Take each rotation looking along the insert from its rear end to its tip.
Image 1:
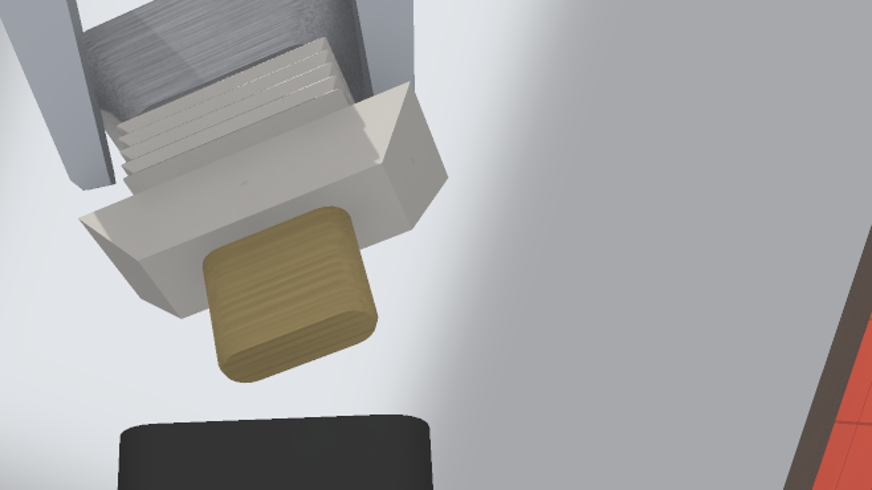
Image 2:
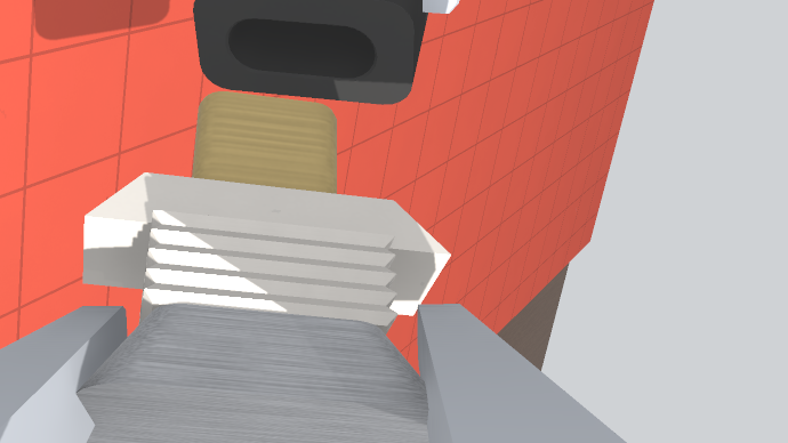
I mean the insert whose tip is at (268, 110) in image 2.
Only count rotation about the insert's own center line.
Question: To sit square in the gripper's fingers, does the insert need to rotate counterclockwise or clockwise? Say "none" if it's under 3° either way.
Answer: Counterclockwise

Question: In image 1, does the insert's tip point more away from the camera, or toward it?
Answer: Toward
